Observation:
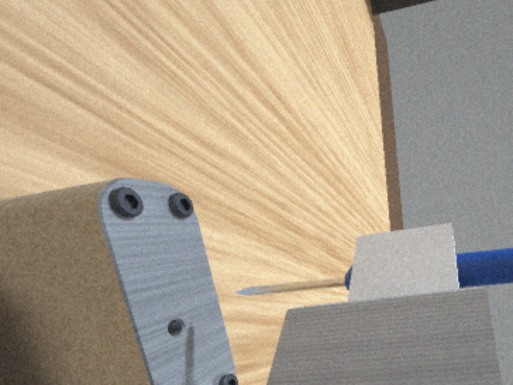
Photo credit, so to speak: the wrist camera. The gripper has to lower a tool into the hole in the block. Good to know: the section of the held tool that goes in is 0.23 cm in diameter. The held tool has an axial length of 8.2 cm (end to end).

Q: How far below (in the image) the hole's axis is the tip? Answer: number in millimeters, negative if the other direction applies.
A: -6.8

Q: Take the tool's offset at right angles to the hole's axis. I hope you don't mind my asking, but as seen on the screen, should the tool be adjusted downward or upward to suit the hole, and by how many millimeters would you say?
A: Downward, 6.8 mm

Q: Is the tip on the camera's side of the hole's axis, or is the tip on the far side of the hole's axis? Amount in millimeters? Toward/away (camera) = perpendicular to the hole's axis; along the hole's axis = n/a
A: 5.8 mm to the far side

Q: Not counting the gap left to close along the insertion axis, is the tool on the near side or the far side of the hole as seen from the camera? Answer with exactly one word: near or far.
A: far

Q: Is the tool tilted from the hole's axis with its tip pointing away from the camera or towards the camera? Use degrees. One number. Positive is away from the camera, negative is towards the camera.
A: -1

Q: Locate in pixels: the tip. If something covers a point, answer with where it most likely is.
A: [235, 292]

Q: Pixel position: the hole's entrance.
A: [176, 328]

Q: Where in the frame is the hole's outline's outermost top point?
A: [175, 319]

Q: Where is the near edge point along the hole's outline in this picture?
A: [169, 329]

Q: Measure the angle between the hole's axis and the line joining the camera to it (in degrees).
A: 46

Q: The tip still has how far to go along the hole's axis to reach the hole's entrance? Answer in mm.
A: 11.8 mm

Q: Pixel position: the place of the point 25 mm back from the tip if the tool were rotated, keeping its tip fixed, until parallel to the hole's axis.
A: [332, 281]

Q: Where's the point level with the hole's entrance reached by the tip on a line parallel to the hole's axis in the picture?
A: [193, 297]
